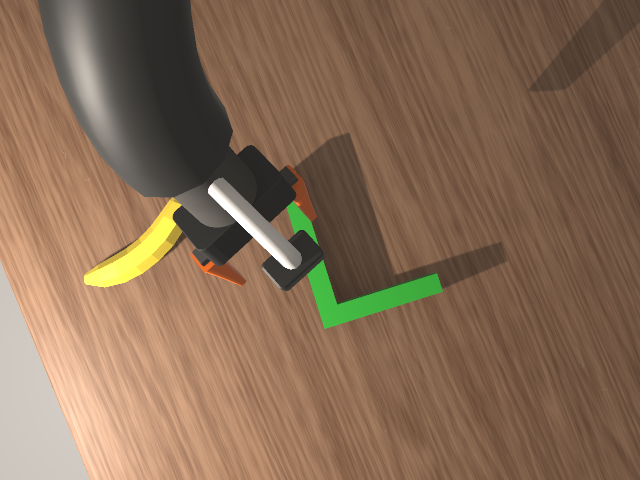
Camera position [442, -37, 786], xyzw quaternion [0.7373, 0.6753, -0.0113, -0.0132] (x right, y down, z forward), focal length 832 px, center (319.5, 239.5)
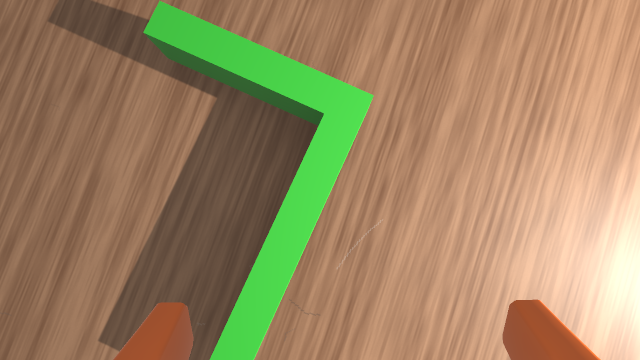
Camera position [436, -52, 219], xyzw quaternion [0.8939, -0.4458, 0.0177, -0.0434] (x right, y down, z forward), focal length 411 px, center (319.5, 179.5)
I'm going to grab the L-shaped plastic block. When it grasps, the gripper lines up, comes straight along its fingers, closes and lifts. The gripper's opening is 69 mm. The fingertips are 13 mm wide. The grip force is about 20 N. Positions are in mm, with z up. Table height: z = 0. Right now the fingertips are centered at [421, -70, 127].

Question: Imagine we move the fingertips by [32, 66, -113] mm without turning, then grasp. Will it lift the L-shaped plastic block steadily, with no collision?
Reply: No.

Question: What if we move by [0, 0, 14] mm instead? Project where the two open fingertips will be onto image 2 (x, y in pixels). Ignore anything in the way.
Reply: [167, 341] and [538, 338]

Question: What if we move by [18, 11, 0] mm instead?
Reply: [201, 227] and [509, 224]

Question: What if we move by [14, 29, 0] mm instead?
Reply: [130, 193] and [436, 190]

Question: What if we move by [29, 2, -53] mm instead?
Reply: [285, 214] and [481, 213]
